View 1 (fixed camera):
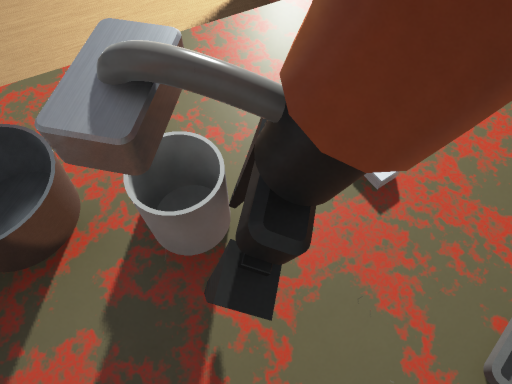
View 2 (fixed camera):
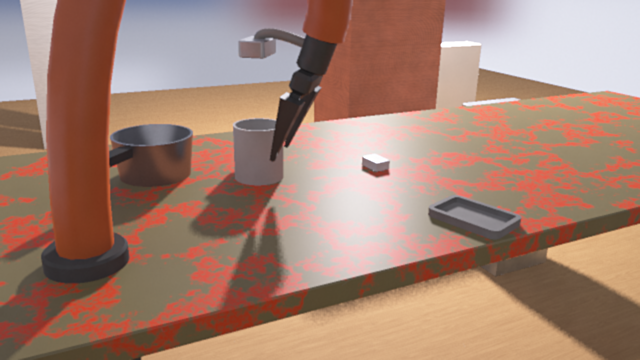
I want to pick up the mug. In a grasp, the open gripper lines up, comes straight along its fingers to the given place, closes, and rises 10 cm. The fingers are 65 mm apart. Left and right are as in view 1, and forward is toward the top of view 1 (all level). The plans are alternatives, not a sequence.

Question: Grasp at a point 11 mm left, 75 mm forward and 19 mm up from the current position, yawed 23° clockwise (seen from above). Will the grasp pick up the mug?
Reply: Yes

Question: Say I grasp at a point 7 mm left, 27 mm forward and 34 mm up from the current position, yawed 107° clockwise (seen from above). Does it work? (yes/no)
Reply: no

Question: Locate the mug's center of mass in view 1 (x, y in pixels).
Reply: [181, 195]

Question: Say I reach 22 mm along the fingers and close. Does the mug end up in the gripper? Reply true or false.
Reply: false

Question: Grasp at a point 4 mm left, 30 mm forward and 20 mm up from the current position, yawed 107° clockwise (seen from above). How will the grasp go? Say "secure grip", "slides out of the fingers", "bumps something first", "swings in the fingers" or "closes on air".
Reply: secure grip

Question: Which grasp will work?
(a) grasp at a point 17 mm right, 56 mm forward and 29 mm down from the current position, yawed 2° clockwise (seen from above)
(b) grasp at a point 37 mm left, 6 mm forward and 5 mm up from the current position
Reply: (b)

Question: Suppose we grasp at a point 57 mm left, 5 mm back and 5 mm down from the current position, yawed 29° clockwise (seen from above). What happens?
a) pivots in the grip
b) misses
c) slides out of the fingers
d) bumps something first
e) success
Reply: d
